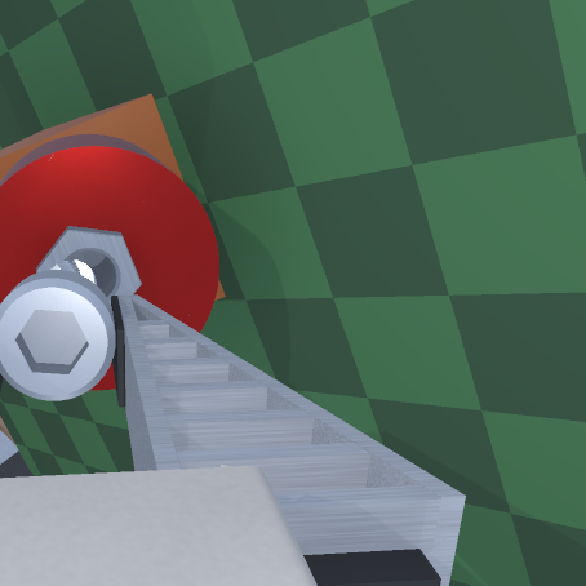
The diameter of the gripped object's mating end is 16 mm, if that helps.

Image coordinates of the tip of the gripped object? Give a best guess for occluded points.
[71, 284]
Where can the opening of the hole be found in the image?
[89, 278]
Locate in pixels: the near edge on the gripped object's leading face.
[69, 261]
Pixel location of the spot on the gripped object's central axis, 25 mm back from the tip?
[67, 297]
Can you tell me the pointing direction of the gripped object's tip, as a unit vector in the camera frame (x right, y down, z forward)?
[-0.02, -0.20, 0.98]
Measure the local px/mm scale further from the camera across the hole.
3.0
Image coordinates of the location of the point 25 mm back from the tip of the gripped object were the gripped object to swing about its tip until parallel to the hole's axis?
[72, 309]
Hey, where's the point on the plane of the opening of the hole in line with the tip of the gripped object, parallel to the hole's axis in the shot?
[71, 277]
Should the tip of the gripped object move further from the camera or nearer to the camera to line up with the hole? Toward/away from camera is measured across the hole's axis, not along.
further
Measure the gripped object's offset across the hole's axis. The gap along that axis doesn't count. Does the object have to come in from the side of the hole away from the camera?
No
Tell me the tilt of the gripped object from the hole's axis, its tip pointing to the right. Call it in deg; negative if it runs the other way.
2.5
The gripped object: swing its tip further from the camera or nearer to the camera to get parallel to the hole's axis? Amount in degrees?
8.2 degrees nearer
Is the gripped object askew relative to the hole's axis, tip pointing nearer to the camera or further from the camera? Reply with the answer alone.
further
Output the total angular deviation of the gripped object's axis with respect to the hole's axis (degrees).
8.6
